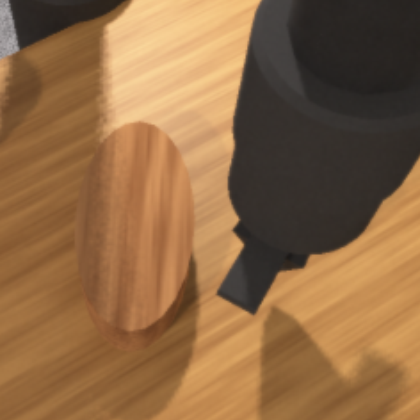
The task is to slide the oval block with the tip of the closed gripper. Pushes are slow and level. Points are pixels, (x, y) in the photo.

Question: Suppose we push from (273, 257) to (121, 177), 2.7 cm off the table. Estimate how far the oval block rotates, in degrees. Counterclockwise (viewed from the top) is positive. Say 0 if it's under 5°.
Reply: 41
